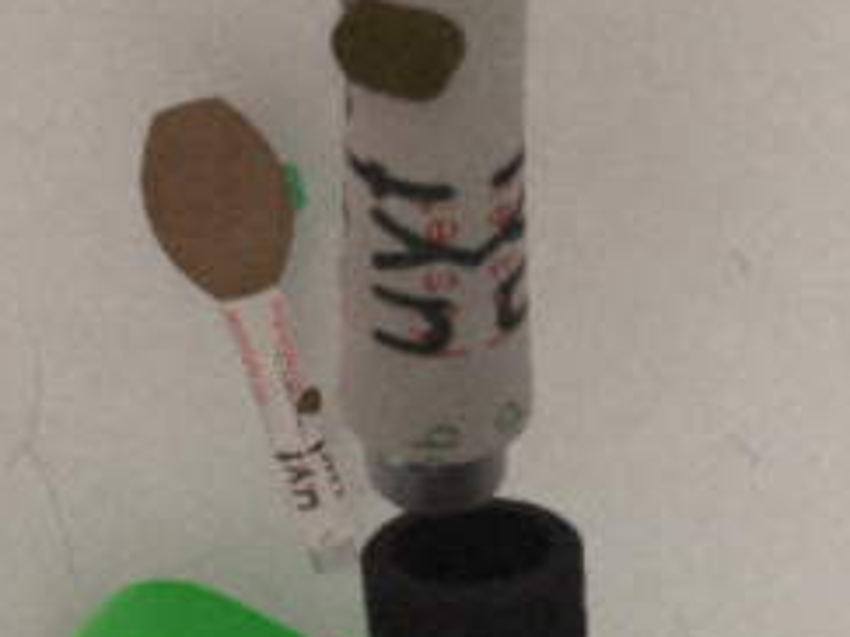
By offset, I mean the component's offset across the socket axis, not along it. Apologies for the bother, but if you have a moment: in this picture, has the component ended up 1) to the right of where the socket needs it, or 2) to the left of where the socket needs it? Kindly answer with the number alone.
2
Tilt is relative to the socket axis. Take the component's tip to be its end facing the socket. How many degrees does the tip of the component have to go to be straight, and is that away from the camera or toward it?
19°, toward the camera
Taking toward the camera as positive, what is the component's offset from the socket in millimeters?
-3 mm
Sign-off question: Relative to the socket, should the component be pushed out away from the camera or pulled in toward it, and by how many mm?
In toward the camera, 3 mm
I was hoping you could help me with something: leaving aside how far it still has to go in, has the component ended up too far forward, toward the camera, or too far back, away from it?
back
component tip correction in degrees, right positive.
4
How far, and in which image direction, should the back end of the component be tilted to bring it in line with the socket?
4° to the left
